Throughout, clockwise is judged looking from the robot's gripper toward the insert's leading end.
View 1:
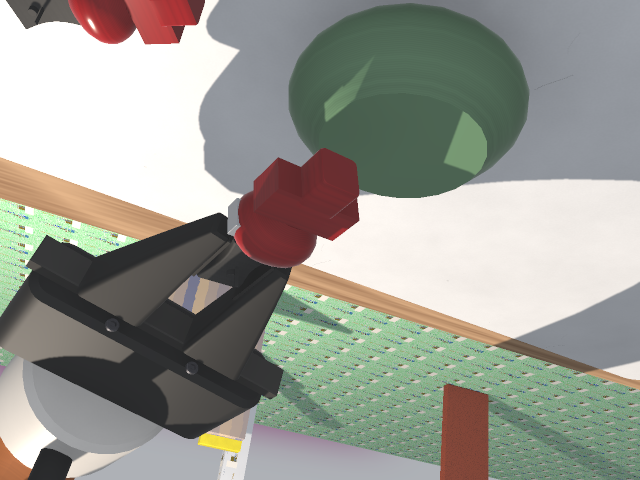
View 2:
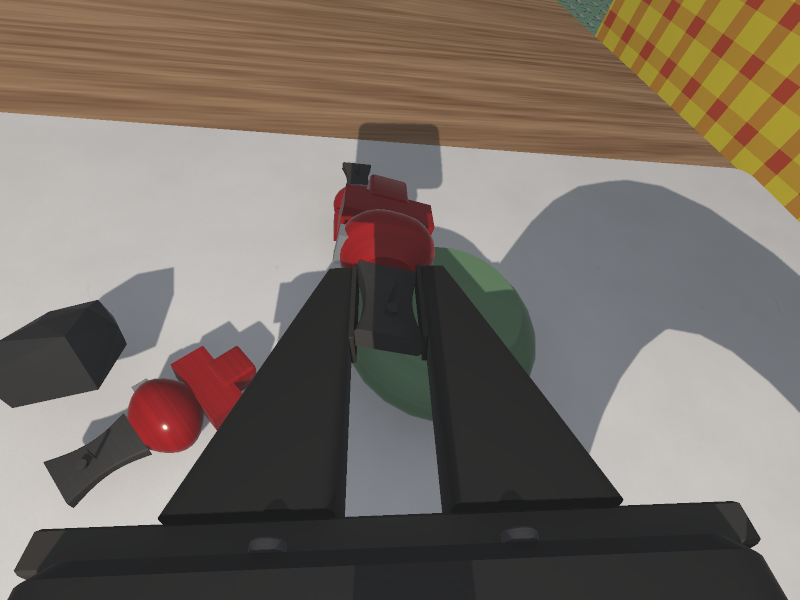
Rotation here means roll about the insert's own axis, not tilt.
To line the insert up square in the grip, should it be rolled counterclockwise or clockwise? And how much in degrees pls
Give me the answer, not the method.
counterclockwise, 17°
